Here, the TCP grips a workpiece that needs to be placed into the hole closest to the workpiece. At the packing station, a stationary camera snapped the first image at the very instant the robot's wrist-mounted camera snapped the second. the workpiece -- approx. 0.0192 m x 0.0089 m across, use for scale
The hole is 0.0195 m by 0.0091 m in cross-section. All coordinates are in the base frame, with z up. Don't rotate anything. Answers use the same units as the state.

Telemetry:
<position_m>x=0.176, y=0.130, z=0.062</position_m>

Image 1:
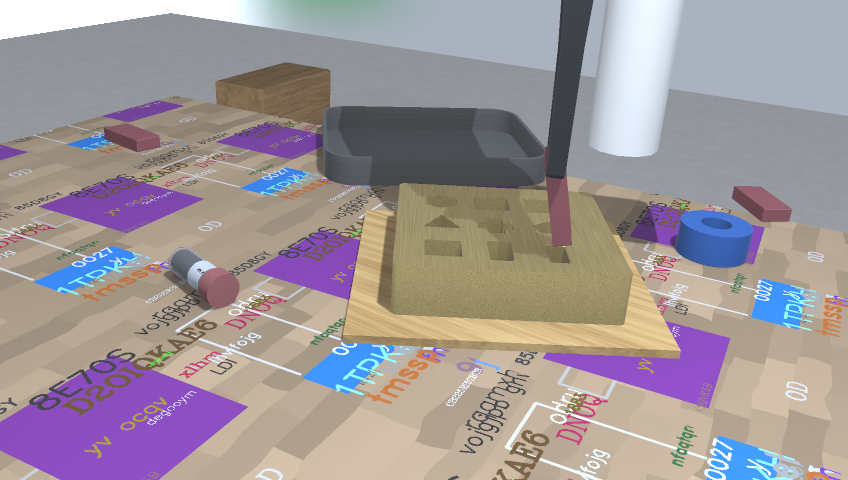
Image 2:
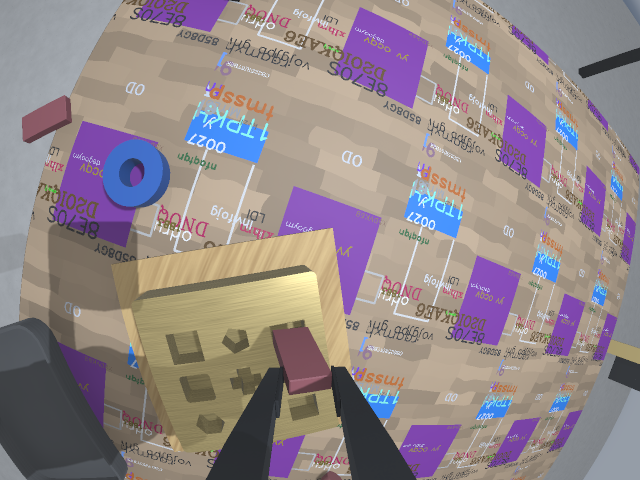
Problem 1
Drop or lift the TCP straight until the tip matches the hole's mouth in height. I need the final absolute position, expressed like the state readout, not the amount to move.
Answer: x=0.176, y=0.130, z=0.053
